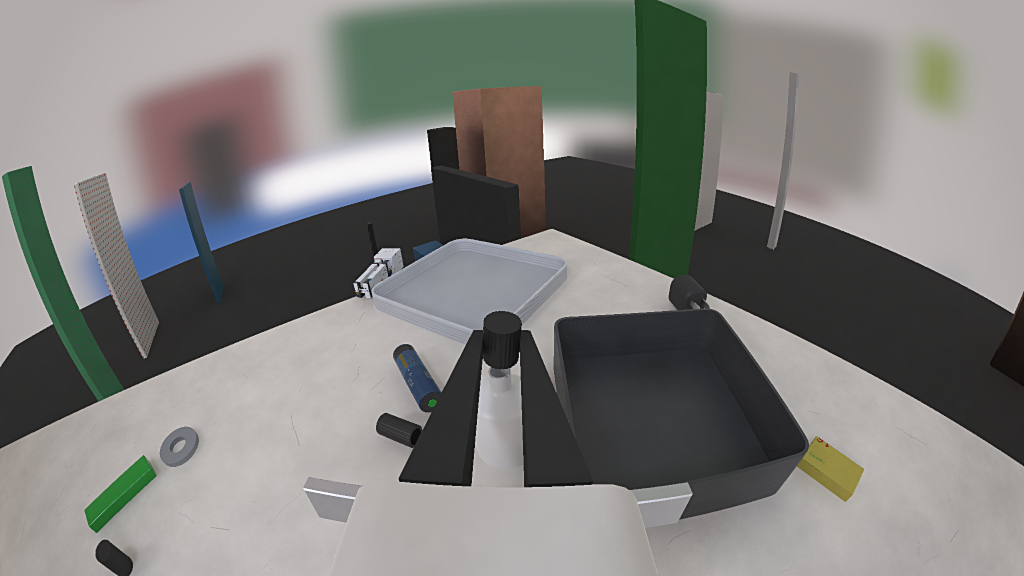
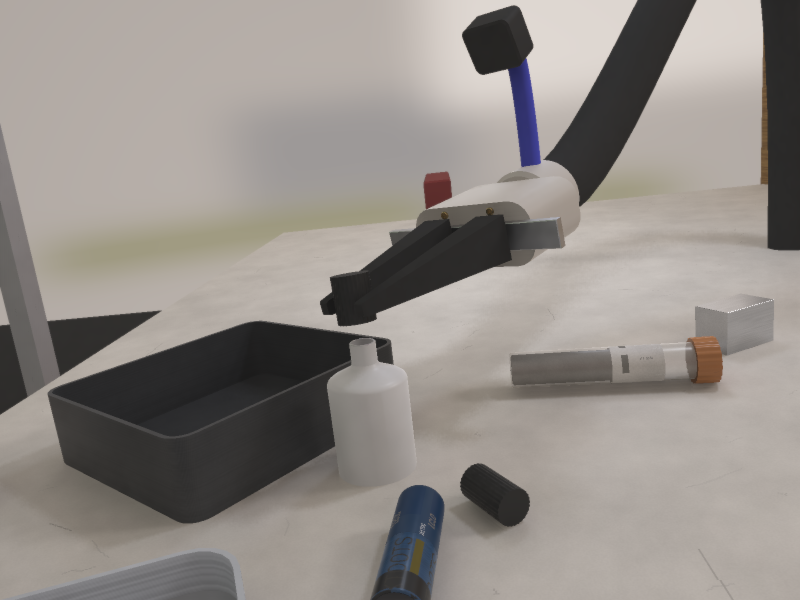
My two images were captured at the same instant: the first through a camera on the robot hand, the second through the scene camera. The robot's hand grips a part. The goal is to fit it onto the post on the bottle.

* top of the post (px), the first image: (499, 371)
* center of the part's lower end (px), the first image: (500, 357)
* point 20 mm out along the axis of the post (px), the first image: (496, 343)
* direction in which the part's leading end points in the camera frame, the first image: [-0.06, 0.84, 0.53]
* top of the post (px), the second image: (362, 341)
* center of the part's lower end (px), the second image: (357, 321)
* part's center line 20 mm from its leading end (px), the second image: (350, 283)
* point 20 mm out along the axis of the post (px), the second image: (357, 304)
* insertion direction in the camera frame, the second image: [0.11, 0.97, 0.23]
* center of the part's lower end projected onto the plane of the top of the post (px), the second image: (360, 341)
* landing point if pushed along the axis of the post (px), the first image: (502, 370)
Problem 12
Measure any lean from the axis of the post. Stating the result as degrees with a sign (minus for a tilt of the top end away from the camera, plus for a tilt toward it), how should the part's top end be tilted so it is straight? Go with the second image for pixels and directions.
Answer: +6°
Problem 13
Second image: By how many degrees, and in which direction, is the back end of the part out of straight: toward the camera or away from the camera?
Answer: 6°, away from the camera
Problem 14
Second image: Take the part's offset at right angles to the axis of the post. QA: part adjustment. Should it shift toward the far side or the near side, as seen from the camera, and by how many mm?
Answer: Near side, 1.1 mm
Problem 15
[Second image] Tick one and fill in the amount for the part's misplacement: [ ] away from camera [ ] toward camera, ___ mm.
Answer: Away from camera, 1.1 mm
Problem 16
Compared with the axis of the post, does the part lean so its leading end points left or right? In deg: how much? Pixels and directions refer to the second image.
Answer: right, 2°
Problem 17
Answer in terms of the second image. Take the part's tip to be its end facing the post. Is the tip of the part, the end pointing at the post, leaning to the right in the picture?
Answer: Yes
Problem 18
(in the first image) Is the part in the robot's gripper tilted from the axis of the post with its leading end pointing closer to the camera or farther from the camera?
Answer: farther
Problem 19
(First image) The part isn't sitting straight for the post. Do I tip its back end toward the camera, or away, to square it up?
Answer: Away
